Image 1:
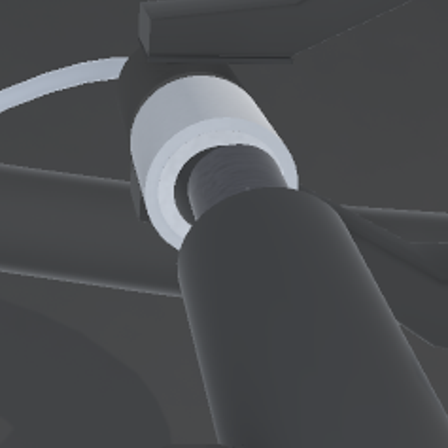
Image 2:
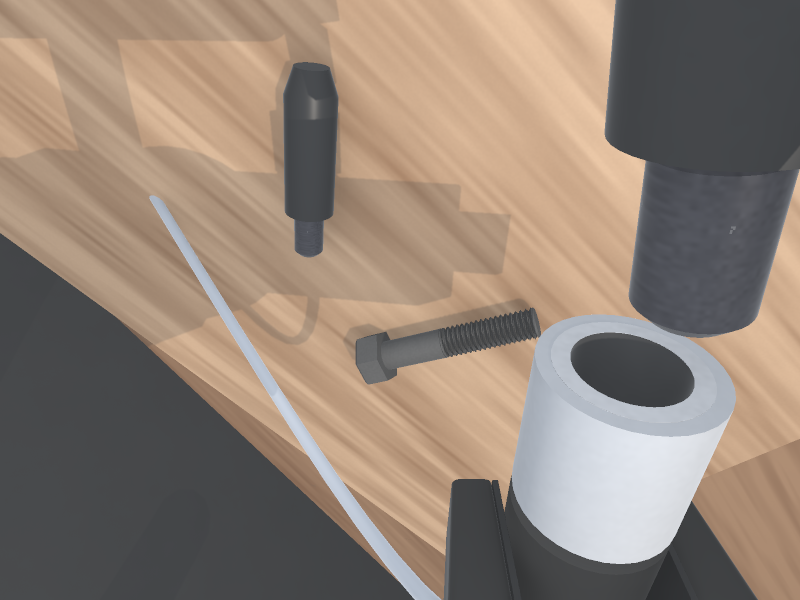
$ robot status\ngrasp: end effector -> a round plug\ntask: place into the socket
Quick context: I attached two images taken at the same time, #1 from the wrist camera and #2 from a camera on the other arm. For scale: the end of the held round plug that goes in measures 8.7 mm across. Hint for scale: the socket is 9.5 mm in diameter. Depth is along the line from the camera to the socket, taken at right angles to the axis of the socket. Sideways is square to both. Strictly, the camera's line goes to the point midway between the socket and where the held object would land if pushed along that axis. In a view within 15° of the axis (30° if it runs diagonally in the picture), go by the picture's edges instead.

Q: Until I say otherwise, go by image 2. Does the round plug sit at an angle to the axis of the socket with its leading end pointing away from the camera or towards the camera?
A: away
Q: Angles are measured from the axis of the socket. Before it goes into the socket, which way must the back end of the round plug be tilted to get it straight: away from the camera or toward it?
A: The back end must be tilted 5° away from the camera.
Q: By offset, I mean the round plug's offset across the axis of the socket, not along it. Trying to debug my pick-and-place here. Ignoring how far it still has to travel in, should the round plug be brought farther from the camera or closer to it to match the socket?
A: Closer
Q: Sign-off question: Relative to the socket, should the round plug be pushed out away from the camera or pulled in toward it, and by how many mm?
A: In toward the camera, 2 mm
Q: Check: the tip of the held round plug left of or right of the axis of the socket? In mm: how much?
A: 3 mm right
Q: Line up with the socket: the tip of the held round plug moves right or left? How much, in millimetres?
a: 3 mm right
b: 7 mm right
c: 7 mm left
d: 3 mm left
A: d
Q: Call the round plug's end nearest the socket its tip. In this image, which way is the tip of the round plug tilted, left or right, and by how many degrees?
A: Right, 6 degrees
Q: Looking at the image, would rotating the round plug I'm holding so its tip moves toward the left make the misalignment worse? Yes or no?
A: No
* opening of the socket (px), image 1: (221, 190)
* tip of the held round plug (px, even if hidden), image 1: (232, 178)
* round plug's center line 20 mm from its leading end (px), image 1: (280, 306)
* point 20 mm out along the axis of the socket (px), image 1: (265, 282)
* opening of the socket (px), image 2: (630, 366)
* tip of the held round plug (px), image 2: (688, 313)
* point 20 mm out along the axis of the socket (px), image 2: (709, 113)
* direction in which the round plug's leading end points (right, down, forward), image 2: [0.12, 0.83, 0.54]
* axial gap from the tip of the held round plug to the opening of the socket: 5 mm
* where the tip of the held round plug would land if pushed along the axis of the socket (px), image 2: (669, 365)
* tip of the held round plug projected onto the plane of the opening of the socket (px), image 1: (222, 159)
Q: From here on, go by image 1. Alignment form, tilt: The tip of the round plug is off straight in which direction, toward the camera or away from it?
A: The tip is off straight by 7° toward the camera.
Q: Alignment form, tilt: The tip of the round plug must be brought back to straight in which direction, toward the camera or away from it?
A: The tip must be brought back 7° away from the camera.
